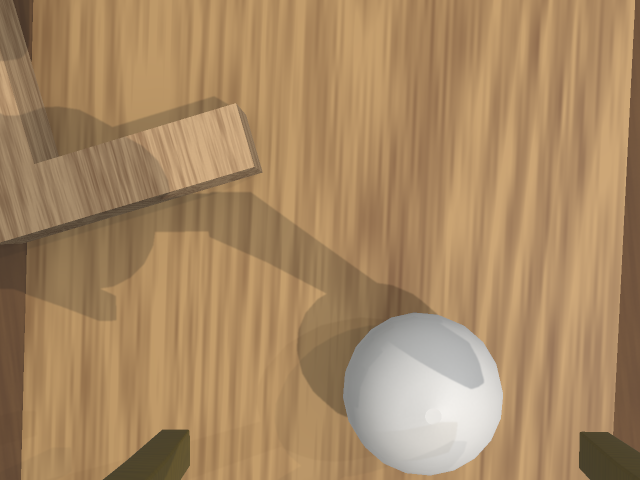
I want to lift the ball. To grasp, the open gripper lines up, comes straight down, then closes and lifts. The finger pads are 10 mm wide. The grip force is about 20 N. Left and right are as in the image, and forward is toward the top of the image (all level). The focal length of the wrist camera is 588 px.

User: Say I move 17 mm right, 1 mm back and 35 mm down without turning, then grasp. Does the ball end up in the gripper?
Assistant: No

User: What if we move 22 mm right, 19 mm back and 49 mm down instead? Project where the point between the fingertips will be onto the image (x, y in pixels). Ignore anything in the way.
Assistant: [437, 451]

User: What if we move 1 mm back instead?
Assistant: [382, 454]

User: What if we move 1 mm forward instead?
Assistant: [382, 447]

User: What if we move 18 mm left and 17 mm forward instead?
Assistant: [313, 384]
